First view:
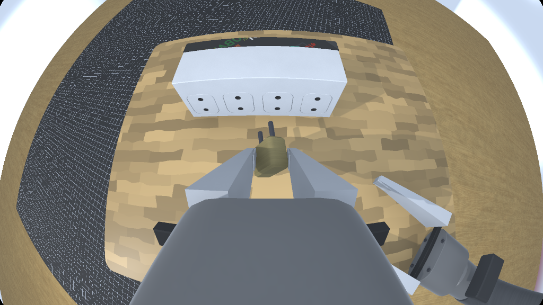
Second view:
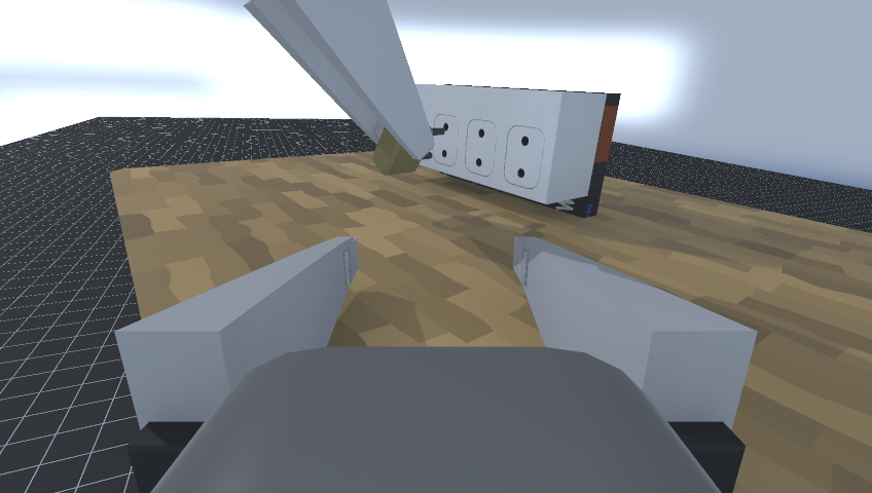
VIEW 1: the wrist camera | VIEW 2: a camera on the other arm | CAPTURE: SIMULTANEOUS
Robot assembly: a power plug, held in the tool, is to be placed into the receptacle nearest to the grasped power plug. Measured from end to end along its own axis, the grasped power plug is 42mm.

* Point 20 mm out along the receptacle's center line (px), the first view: [277, 121]
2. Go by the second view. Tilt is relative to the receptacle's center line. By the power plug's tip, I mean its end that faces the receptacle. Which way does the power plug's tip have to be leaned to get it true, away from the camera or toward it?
Toward
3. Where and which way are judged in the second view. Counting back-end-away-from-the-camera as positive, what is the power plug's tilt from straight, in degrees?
-8 degrees
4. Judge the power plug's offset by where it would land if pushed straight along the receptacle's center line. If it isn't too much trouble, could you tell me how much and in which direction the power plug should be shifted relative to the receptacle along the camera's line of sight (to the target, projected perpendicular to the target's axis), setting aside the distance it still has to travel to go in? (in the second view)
10.8 mm toward the camera
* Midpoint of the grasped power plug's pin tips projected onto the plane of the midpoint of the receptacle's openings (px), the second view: [468, 141]
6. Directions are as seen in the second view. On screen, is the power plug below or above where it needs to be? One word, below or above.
above
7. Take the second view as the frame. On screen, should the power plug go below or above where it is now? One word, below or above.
below
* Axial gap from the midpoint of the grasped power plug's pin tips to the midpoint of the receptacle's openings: 27.6 mm
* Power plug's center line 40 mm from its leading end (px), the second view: [387, 147]
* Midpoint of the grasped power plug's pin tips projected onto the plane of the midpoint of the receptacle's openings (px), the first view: [265, 101]
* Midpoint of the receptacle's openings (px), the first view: [277, 103]
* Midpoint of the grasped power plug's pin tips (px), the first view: [265, 127]
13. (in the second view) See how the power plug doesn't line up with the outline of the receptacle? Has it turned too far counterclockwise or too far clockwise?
clockwise
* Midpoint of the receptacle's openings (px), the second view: [480, 148]
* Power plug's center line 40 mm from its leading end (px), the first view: [270, 170]
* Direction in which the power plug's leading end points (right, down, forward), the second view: [0.70, -0.22, 0.68]
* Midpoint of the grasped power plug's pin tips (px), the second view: [436, 143]
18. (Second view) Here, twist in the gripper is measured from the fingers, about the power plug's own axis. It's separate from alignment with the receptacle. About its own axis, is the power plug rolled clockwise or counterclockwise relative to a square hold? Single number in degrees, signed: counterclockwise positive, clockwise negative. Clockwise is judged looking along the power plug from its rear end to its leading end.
-31
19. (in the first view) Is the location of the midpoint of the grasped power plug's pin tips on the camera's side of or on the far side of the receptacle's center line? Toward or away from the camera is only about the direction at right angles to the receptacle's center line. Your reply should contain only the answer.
Camera's side
